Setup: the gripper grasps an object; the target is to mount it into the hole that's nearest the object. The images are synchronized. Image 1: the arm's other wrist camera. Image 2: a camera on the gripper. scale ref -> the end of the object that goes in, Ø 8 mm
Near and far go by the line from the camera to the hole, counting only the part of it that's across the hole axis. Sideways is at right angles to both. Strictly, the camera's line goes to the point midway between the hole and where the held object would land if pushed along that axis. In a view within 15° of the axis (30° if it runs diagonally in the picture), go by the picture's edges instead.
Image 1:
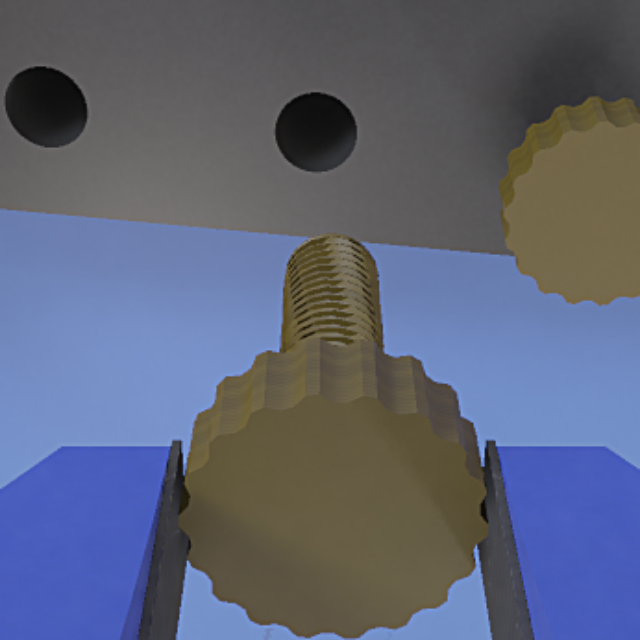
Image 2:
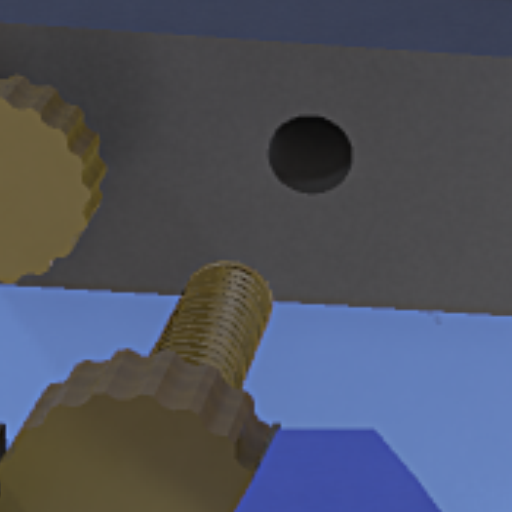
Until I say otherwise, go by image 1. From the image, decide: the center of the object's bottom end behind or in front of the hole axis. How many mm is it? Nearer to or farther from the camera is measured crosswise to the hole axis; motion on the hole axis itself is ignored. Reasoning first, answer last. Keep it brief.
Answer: Image 1: leading end at [331, 274], hole at [316, 133]
Image 2: leading end at [229, 300], hole at [310, 154]
Let g be the gap along the axis, d the offset away from image 1's camera, and s the offset to the right in image 1
s ≈ 2.5 mm
In image 1 it looks 11.2 mm out along the axis: 0.36 g + 0.93 d - 0.02 s = 11.2
In image 2 it looks 14.1 mm out along the axis: 0.38 g - 0.88 d + 0.27 s = 14.1
Solving: g = 33.4 mm, d = -0.8 mm
=> in front, 0.8 mm
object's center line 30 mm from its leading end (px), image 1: [333, 483]
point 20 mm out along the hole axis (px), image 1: [307, 212]
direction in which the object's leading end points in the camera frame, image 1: [0.00, -0.60, 0.80]
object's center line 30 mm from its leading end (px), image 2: [143, 481]
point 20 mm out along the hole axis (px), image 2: [281, 231]
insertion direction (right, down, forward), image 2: [-0.03, -0.28, 0.96]
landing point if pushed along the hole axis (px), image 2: [285, 160]
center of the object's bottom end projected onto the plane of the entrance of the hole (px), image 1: [340, 128]
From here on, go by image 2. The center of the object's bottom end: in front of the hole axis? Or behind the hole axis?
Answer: behind
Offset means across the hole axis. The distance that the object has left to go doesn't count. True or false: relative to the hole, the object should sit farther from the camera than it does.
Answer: False
